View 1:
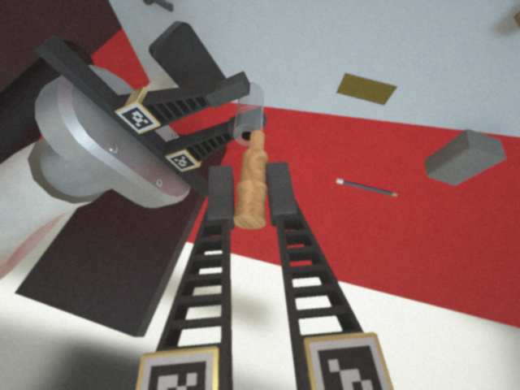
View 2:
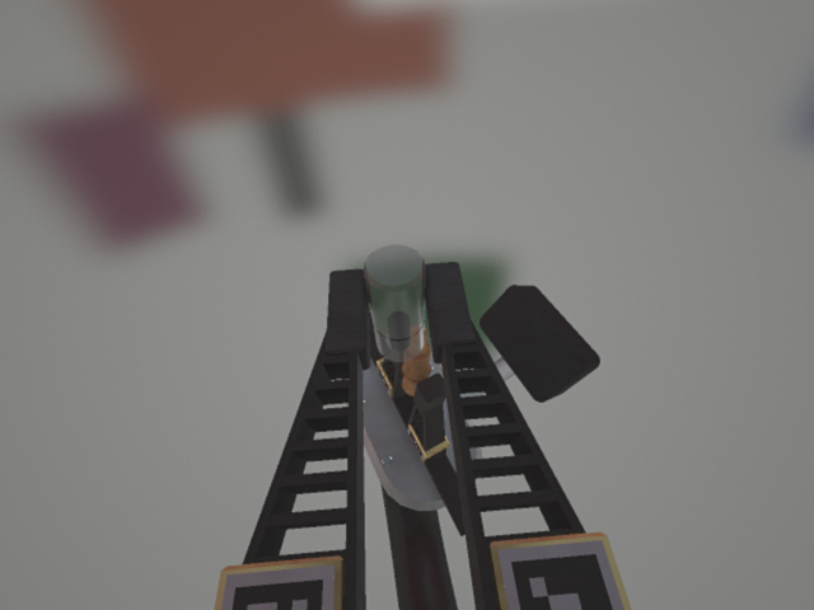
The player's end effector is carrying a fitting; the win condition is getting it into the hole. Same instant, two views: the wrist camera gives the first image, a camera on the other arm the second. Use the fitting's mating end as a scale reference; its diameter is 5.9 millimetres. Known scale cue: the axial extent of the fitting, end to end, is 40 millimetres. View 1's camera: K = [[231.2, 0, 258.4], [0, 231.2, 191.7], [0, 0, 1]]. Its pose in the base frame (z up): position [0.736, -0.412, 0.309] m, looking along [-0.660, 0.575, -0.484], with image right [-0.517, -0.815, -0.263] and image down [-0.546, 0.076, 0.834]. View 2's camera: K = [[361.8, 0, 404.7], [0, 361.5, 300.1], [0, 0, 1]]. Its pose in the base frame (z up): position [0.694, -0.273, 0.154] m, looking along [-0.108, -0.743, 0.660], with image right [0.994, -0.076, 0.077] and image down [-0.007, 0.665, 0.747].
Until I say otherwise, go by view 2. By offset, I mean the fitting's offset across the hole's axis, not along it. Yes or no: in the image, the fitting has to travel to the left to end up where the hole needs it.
Yes
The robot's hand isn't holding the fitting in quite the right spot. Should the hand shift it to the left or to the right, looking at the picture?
It should shift it to the left.
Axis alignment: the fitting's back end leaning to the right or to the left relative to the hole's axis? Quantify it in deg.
1 deg left
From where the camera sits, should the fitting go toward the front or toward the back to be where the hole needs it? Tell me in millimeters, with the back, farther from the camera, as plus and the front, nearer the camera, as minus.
-8.9 mm
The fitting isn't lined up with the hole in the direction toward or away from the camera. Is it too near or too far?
Too far
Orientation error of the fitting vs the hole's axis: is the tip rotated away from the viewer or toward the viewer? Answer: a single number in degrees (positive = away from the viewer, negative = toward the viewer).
3
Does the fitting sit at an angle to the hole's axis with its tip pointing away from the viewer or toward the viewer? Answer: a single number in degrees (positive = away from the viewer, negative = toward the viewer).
3
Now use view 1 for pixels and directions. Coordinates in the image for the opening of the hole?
(247, 136)
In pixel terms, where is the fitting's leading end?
(257, 135)
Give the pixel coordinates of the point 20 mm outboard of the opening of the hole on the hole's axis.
(244, 168)
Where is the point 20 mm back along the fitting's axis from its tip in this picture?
(253, 173)
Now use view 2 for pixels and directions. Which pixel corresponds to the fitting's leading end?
(418, 330)
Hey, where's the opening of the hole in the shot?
(400, 341)
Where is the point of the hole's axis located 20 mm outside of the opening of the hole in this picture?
(402, 370)
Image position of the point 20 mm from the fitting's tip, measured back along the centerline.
(416, 360)
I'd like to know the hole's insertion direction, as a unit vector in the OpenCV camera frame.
[-0.03, -0.58, -0.81]
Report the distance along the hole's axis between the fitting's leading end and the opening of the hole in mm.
9.0 mm
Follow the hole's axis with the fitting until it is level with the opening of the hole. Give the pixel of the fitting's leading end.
(418, 316)
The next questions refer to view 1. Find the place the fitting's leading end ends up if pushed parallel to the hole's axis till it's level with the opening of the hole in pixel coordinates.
(258, 121)
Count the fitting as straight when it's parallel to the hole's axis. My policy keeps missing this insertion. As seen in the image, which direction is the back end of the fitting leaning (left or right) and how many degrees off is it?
Left, 2 degrees
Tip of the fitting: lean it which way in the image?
Left
